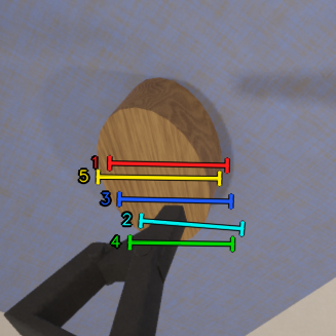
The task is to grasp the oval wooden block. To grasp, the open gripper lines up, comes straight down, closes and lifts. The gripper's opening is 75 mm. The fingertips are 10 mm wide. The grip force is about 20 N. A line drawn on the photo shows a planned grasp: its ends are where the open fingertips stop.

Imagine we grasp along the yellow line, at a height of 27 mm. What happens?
It's held firmly, and lifts cleanly.
